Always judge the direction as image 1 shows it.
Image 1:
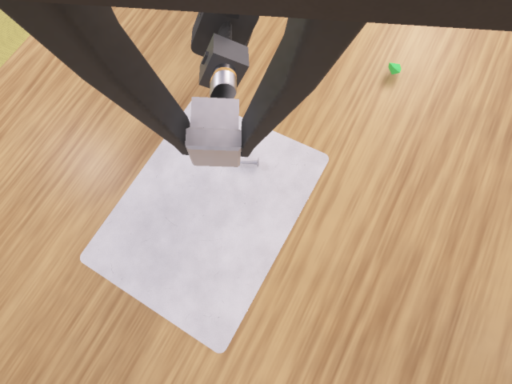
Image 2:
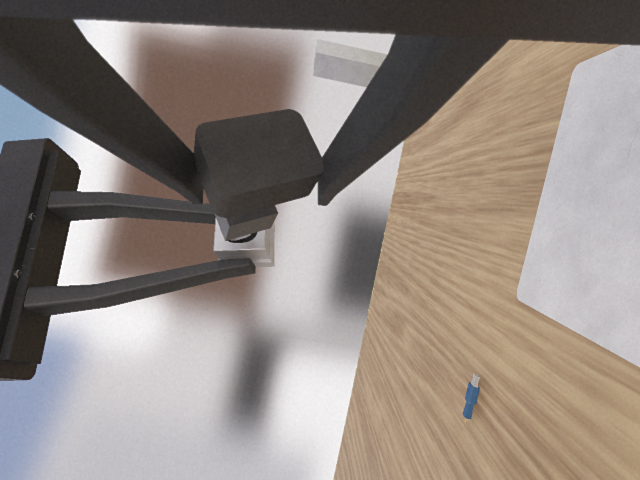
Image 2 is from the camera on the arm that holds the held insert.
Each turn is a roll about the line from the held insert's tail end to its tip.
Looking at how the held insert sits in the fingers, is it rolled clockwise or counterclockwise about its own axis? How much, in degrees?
clockwise, 23°
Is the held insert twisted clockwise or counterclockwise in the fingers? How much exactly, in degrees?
clockwise, 23°
